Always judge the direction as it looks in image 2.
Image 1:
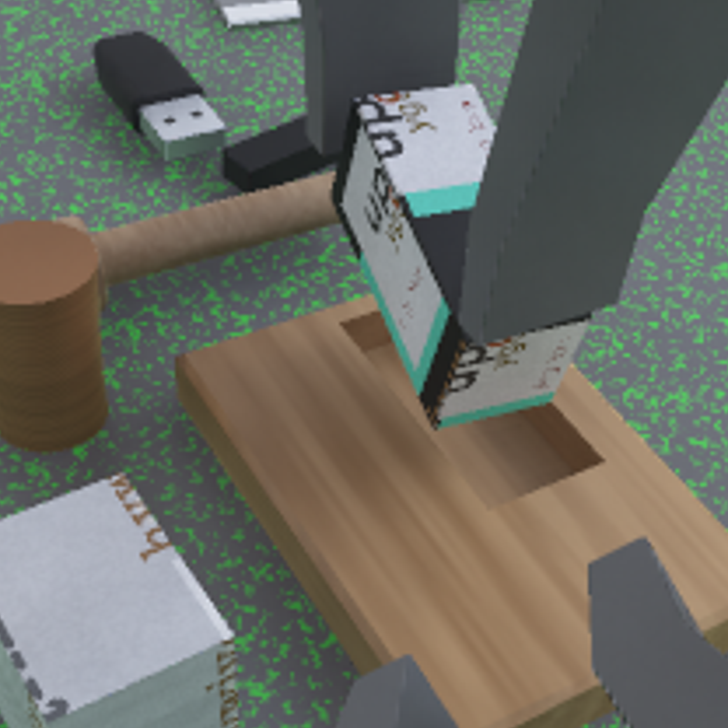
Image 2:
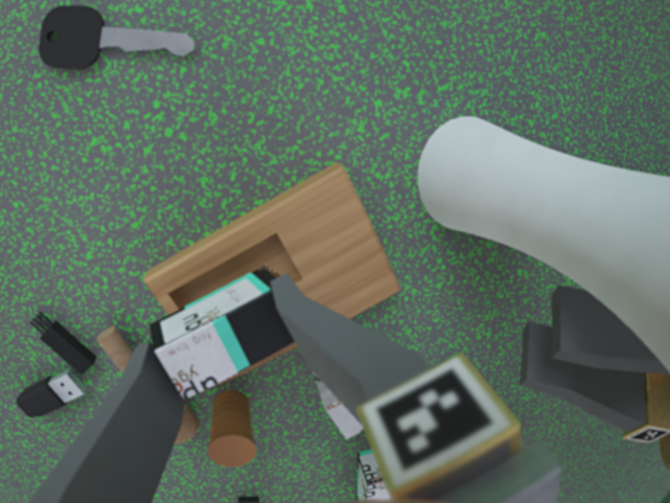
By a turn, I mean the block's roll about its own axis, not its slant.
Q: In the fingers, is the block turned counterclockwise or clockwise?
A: Clockwise
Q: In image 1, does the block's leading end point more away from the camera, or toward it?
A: Away
